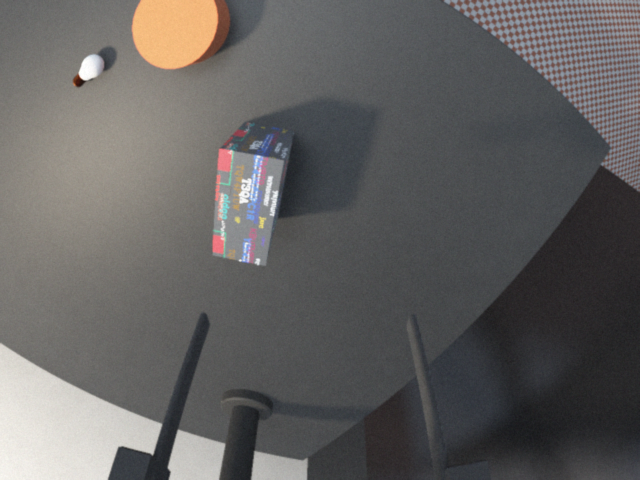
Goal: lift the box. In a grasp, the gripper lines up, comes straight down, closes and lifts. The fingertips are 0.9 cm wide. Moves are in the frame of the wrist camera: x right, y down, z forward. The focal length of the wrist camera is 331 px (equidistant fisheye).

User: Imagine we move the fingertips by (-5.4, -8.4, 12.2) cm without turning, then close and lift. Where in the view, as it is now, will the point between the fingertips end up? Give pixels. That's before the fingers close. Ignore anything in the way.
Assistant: (247, 182)

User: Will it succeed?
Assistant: Yes.

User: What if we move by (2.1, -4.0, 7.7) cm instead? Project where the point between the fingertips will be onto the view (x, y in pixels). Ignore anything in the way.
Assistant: (341, 234)

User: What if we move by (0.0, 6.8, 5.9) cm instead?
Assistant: (310, 398)

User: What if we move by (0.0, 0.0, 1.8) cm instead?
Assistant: (307, 314)

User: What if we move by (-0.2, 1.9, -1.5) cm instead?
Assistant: (301, 375)
